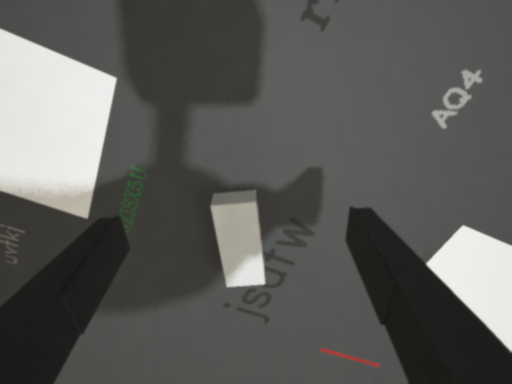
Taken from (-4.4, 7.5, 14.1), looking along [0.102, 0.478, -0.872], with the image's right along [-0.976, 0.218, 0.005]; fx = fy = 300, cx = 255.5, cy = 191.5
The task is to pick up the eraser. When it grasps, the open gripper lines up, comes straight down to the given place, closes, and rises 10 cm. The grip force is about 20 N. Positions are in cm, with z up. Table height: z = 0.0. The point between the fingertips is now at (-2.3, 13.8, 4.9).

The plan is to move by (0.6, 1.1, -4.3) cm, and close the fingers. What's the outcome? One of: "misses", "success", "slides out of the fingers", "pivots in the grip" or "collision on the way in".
success

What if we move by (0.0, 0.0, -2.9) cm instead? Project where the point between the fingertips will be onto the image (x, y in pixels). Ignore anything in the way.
(239, 190)

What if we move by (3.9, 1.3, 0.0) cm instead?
(150, 271)

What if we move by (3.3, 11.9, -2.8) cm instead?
(234, 355)

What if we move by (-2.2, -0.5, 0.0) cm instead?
(290, 207)
